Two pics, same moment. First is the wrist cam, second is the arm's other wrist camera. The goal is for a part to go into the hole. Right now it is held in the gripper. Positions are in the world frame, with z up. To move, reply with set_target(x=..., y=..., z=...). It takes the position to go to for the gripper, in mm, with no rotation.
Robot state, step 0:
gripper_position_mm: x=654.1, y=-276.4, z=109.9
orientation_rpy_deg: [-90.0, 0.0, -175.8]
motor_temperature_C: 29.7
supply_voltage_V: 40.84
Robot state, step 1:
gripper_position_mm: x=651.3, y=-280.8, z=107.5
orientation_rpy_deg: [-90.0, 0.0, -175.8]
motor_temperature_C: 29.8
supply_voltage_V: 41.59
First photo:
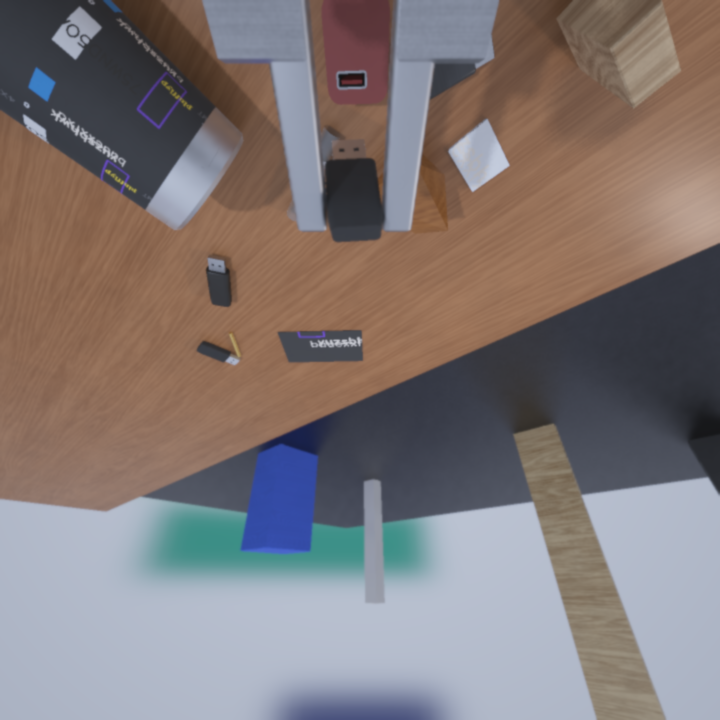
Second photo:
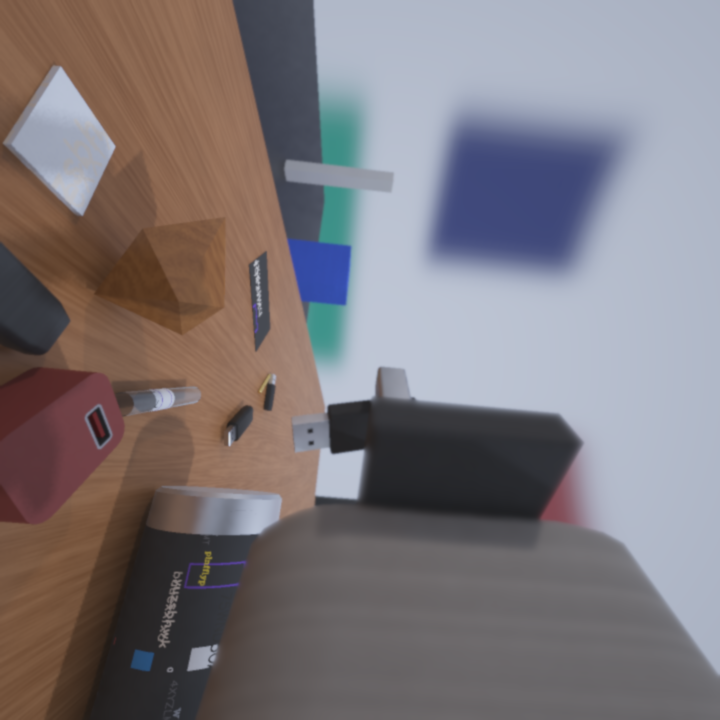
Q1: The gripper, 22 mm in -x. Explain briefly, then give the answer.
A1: Now at x=651.3, y=-280.8, z=107.5
Move by x=-22.0, y=0.0, z=0.0
x: 651.3 - 22.0 = 629.3
y: -280.8 + 0.0 = -280.8
z: 107.5 + 0.0 = 107.5
=> set_target(x=629.3, y=-280.8, z=107.5)
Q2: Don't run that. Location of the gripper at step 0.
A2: x=654.1, y=-276.4, z=109.9
